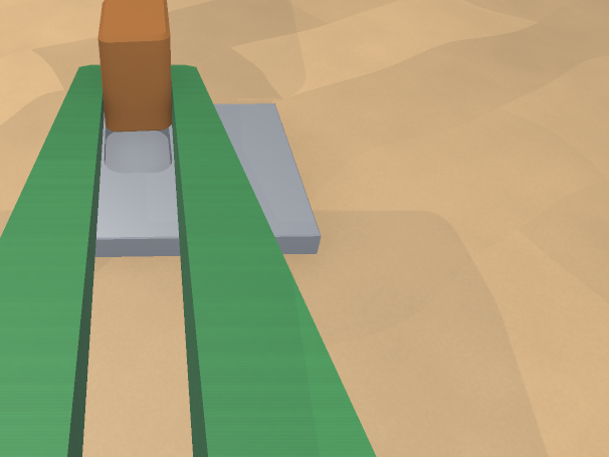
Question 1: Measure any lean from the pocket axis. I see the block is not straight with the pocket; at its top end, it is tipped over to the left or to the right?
It is tipped to the left.
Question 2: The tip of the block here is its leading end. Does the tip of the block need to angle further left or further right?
Further left
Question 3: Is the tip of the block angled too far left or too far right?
Too far right
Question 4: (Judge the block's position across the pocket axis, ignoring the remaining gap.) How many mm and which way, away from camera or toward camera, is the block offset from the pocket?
40 mm toward the camera.
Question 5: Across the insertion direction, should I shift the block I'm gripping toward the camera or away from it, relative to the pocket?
I should shift it away from the camera.
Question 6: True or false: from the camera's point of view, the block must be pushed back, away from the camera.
True
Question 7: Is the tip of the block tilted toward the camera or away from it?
toward
